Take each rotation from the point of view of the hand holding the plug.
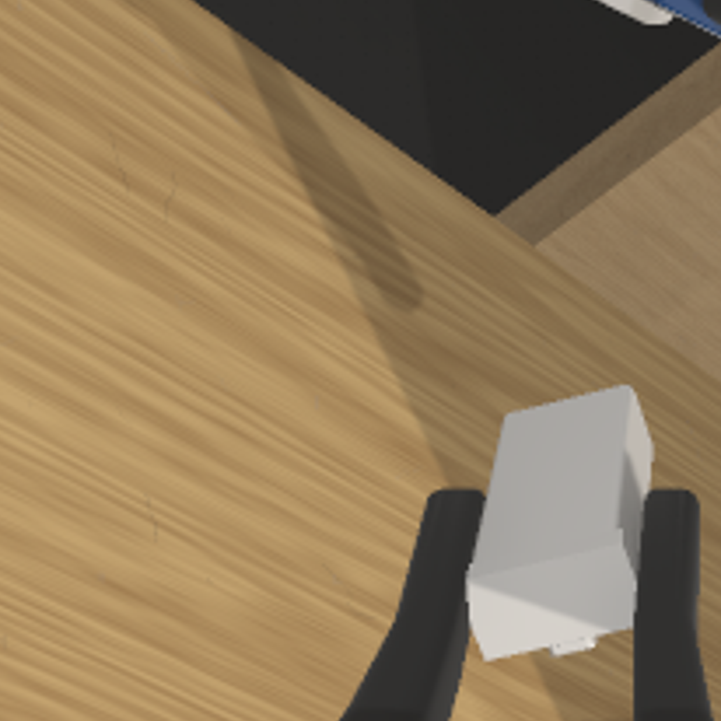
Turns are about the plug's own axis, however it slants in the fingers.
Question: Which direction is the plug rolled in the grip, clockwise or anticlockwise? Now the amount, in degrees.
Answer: 15 deg anticlockwise
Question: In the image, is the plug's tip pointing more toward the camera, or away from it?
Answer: Away
